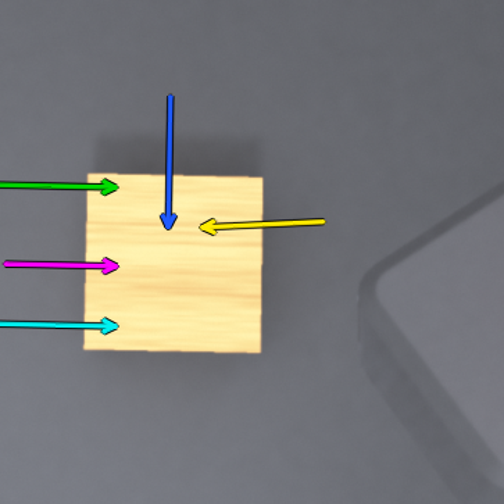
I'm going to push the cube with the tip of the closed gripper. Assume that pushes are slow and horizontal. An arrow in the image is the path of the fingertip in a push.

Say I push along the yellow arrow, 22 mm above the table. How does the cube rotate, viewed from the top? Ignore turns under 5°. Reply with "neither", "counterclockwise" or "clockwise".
counterclockwise
